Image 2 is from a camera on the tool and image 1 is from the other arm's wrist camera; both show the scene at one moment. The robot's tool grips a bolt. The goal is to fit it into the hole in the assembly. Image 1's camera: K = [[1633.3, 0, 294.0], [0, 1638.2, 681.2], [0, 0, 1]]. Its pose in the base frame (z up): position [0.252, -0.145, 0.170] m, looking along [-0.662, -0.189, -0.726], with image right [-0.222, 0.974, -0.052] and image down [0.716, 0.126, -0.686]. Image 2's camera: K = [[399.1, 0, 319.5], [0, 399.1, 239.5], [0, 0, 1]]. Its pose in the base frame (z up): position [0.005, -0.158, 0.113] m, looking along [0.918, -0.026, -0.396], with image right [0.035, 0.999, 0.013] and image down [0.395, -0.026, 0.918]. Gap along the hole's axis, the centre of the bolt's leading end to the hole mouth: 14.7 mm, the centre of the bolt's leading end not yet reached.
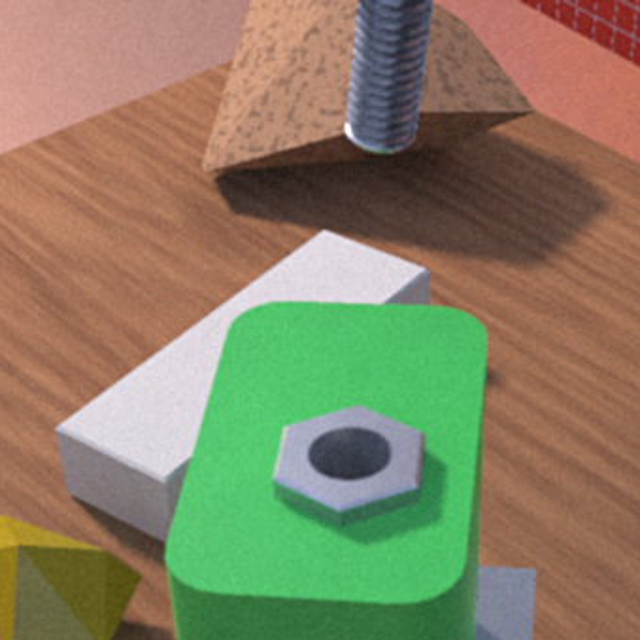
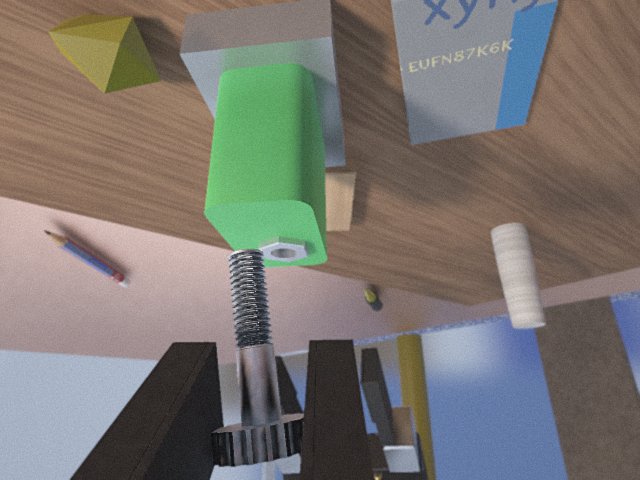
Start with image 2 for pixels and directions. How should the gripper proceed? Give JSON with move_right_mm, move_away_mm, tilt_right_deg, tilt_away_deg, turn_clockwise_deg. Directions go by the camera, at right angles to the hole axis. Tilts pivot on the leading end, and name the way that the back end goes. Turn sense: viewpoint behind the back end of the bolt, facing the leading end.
{"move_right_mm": 9.9, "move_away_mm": 36.4, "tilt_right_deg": -8, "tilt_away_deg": -4, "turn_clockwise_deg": 0}

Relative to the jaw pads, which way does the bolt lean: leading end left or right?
Left

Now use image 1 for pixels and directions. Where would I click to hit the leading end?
[380, 132]

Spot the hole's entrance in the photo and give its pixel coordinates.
[349, 453]

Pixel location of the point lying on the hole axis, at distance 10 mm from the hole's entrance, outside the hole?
[347, 372]

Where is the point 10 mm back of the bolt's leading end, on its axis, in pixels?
[389, 50]

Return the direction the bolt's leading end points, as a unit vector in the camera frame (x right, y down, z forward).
[-0.06, 0.60, 0.80]

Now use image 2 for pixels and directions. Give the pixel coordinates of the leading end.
[245, 253]

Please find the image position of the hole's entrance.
[284, 253]

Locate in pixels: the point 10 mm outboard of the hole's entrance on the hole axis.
[283, 283]

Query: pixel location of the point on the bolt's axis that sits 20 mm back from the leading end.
[254, 346]

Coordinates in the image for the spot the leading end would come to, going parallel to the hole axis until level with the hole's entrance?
[249, 195]

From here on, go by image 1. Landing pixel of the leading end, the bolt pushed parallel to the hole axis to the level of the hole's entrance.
[382, 249]
